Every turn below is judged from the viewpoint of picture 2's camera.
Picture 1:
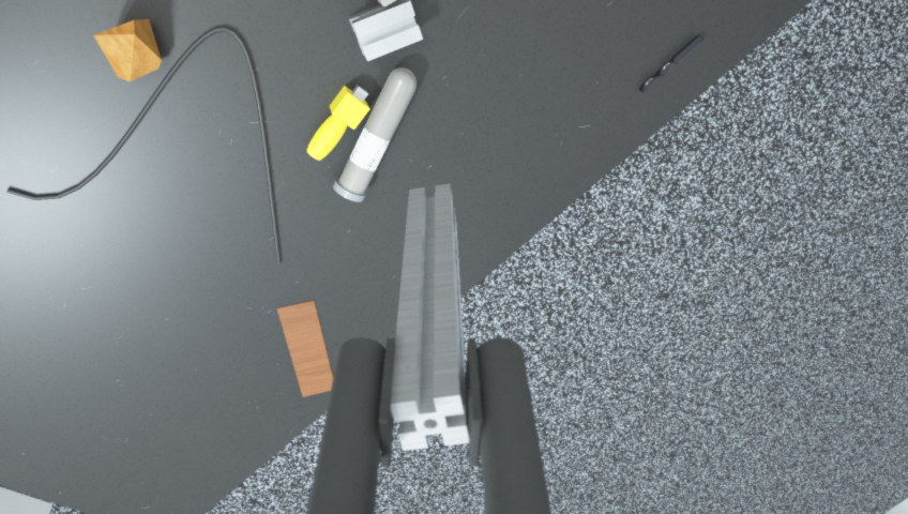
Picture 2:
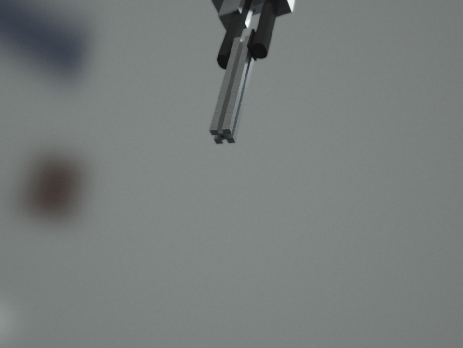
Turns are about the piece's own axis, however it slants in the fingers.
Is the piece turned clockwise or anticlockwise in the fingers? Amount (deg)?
10.1° clockwise
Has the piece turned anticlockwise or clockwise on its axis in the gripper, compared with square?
Clockwise
